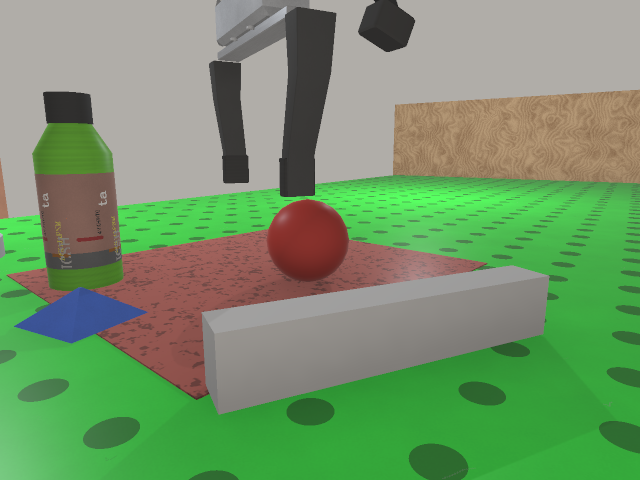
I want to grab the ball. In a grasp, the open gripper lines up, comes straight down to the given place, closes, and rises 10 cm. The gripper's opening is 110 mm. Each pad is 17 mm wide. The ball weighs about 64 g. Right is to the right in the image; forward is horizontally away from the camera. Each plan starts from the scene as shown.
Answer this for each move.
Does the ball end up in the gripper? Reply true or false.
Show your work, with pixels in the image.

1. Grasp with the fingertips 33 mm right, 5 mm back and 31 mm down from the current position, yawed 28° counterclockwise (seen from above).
Open fingertips: [250, 224] and [377, 239]
Their height above the table: 36 mm
Way in: clear.
The fingers overlap it by 23 mm from their tips.
Width at the pads: 56 mm
Once gripped, the pads press on it about 10° from head-on.
Weight: about 64 g
Center of mass: [307, 240], 1 mm horizontally from the middle of where it's gripped
The pads can hold that.
Answer: true

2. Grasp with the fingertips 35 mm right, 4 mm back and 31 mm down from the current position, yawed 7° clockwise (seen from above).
Open fingertips: [288, 220] and [342, 246]
Their height above the table: 36 mm
Way in: clear.
The fingers overlap it by 23 mm from their tips.
Width at the pads: 56 mm
Once gripped, the pads press on it about 10° from head-on.
Weight: about 64 g
Center of mass: [307, 240], 2 mm horizontally from the middle of where it's gripped
The pads can hold that.
Answer: true

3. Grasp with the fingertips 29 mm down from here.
Open fingertips: [239, 218] and [294, 241]
Their height above the table: 38 mm
Way in: clear.
The fingers overlap it by 15 mm from their tips.
They only catch its edge, so the first finger pushes it aside.
Answer: false

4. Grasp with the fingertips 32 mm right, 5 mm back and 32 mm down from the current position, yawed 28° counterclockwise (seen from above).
Open fingertips: [250, 225] and [376, 241]
Their height above the table: 35 mm
Way in: clear.
The fingers overlap it by 24 mm from their tips.
Width at the pads: 56 mm
Once gripped, the pads press on it about 10° from head-on.
Weight: about 64 g
Center of mass: [307, 240], 1 mm horizontally from the middle of where it's gripped
The pads can hold that.
Answer: true

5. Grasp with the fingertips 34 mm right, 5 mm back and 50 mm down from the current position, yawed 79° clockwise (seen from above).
Open fingertips: [242, 270] and [364, 247]
Their height above the table: 17 mm
Way in: clear.
The fingers overlap it by 42 mm from their tips.
Width at the pads: 58 mm
Once gripped, the pads press on it head-on.
Weight: about 64 g
Center of mass: [307, 240], 1 mm horizontally from the middle of where it's gripped
The pads can hold that.
Answer: true
